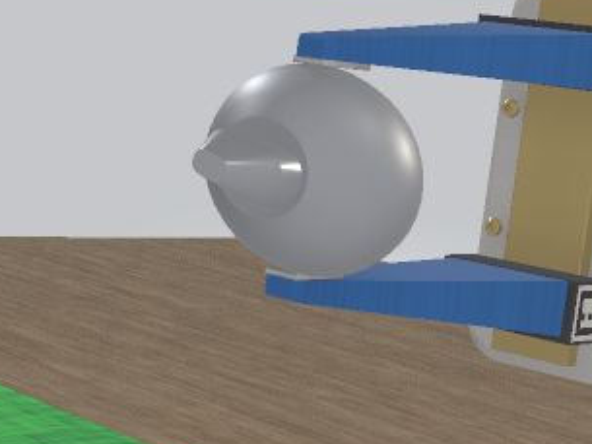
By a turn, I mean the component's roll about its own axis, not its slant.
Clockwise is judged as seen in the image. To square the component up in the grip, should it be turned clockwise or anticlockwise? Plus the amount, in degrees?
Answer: anticlockwise, 15°
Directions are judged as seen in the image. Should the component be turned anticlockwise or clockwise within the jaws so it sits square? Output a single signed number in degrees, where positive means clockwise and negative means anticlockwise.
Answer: -15
